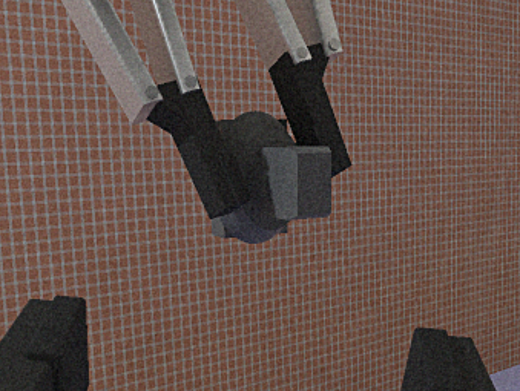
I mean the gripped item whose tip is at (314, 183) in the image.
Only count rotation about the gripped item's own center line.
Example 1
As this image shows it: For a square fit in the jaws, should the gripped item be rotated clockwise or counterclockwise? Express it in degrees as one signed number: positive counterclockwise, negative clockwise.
+14

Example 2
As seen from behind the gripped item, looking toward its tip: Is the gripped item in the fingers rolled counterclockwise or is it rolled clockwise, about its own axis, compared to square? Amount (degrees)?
counterclockwise, 14°

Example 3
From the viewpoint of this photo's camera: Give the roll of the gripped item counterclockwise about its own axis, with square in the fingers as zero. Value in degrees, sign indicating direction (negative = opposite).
-14

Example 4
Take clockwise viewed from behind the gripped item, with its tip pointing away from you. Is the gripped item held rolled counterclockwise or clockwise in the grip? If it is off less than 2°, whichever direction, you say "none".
counterclockwise
